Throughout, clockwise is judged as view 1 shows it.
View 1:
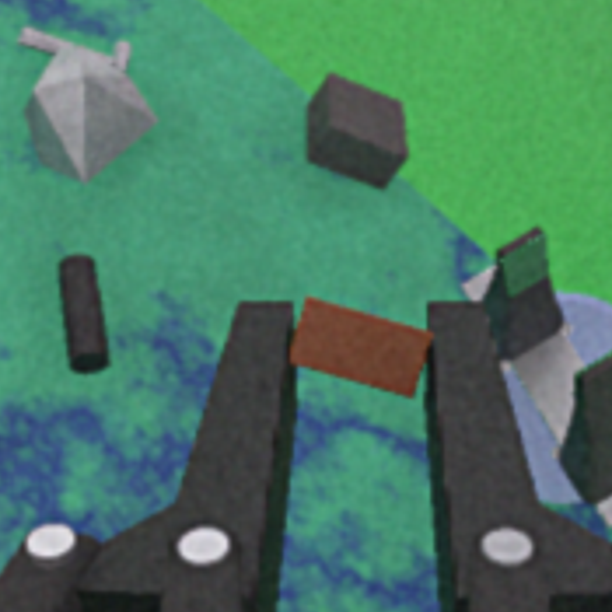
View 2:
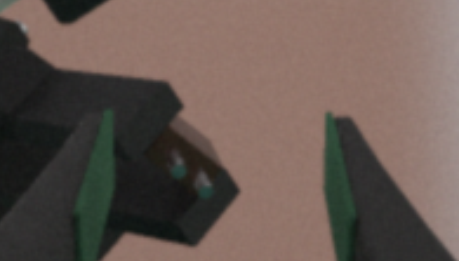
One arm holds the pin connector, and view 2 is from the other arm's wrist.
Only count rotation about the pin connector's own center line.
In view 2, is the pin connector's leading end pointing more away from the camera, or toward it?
Toward

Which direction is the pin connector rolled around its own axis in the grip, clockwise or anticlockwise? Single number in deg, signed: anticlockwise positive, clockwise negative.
-16

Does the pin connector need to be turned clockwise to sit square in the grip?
No

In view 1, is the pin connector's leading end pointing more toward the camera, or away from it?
Away
